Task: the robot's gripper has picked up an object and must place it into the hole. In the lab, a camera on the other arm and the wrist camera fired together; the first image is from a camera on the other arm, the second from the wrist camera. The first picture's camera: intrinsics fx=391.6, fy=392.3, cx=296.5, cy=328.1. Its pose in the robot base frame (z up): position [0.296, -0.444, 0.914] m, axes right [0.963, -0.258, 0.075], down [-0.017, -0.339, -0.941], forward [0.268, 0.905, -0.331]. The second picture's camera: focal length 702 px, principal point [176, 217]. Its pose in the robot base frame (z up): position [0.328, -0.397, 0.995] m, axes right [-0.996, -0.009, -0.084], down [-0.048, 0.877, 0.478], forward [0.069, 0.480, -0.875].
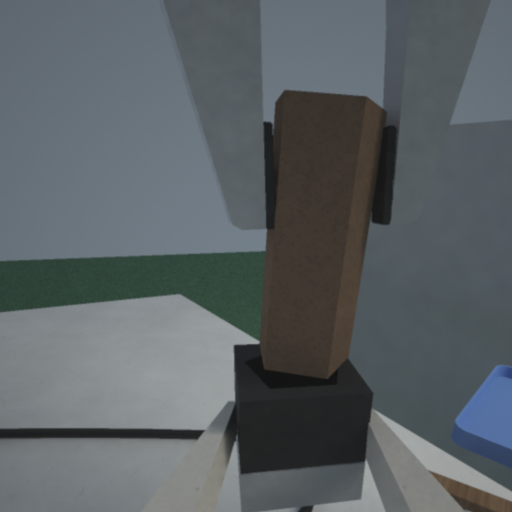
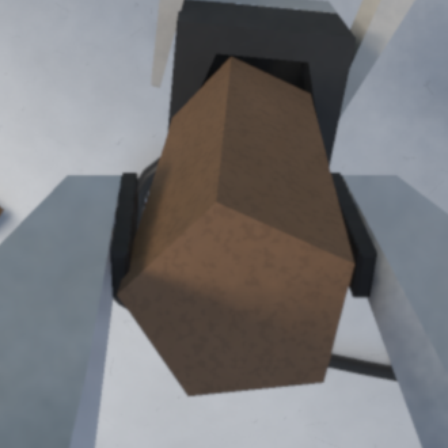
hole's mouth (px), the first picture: [295, 366]
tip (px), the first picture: [301, 356]
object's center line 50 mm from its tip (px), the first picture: [323, 157]
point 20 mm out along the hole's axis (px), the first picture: [298, 295]
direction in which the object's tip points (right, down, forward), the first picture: [-0.10, 0.93, 0.36]
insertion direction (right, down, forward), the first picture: [-0.03, 0.94, 0.35]
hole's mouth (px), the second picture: [253, 118]
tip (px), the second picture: [243, 127]
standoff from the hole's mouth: 2 mm
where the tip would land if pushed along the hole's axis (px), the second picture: [243, 122]
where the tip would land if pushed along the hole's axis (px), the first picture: [301, 364]
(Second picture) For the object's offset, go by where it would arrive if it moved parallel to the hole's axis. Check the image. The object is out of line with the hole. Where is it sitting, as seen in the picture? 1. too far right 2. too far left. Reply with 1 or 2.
2
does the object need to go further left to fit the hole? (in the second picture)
no
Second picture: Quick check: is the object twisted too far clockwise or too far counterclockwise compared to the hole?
clockwise
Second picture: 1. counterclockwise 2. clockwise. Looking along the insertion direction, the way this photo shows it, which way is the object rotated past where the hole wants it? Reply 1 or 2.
2
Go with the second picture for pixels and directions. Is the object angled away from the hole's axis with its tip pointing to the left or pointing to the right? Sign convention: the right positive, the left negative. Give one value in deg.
+3
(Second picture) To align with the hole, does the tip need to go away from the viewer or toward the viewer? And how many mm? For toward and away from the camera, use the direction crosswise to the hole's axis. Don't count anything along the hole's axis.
toward, 1 mm
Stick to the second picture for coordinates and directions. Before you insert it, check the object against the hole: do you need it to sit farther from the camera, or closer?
Closer
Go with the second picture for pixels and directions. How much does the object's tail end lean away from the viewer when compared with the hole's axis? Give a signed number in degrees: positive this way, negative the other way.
-2
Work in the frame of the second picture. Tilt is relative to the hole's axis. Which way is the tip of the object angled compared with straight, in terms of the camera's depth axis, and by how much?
Away from the camera, 2°
